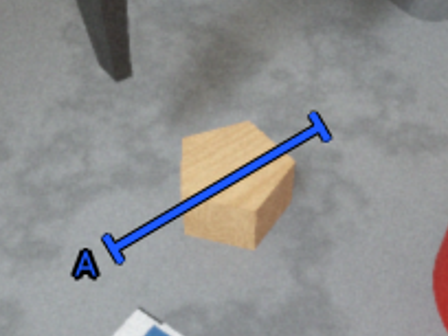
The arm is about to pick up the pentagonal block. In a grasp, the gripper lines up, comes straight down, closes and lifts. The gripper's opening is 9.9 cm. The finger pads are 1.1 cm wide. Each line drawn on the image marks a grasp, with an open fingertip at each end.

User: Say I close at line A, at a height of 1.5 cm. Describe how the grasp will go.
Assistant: It's held firmly, and lifts cleanly.
